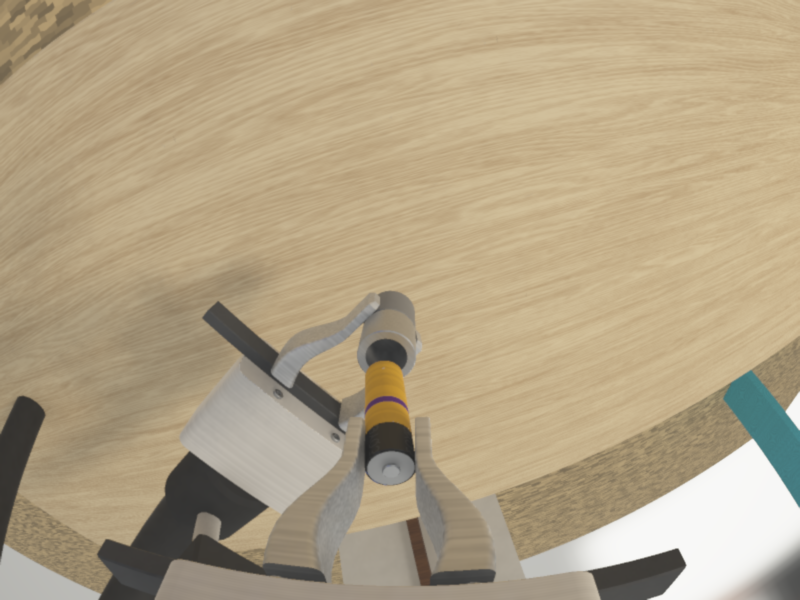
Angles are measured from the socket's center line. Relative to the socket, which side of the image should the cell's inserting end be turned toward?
Right
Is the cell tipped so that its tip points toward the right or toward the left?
Its tip points toward the left.
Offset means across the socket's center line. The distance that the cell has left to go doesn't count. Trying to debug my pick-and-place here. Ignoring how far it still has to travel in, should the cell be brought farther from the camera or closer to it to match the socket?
Closer
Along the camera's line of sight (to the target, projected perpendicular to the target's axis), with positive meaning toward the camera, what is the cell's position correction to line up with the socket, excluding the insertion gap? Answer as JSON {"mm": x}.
{"mm": 5}
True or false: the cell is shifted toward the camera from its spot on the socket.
False
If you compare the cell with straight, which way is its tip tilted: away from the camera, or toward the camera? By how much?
Away from the camera, 3 degrees
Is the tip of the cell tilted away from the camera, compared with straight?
Yes
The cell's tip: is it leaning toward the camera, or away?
away
